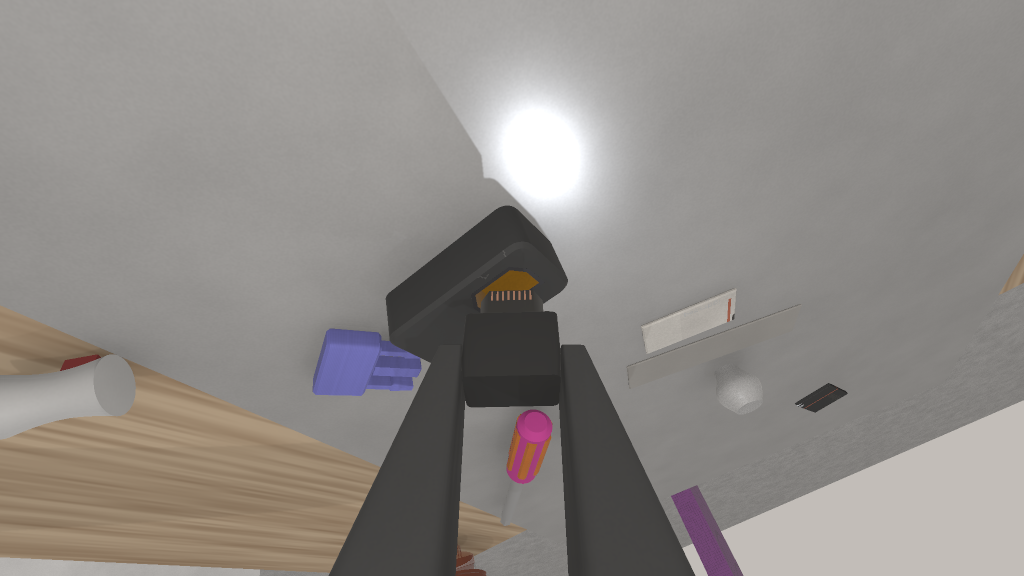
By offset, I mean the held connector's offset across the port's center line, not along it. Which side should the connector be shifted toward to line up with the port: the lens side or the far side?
the lens side
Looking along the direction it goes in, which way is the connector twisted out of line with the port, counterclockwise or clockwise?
It's twisted 35° clockwise out of line.
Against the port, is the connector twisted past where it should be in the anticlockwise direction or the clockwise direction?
clockwise
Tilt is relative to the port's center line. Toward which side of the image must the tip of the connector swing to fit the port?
Left
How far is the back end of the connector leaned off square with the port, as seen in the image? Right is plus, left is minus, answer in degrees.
-13°
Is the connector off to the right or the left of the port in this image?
The right
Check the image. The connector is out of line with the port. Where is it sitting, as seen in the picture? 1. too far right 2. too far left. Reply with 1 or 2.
1
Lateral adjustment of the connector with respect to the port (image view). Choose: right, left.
Left
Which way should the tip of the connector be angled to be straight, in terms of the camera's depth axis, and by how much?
Toward the camera, 7°
